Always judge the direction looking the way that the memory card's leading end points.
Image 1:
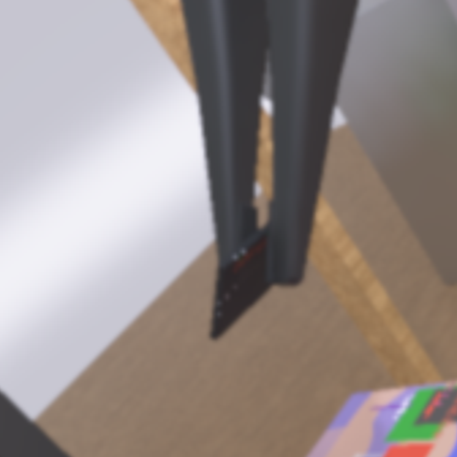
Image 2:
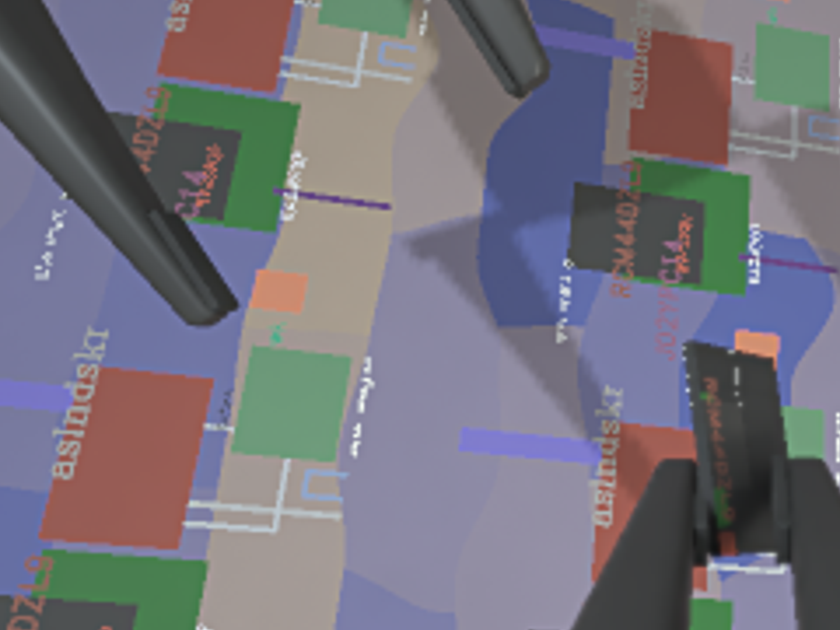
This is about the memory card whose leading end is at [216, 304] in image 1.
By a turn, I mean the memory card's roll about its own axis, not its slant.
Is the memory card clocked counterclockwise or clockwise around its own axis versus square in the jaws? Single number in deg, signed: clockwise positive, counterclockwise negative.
-32

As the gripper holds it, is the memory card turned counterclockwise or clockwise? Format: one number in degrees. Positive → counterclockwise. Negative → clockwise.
32
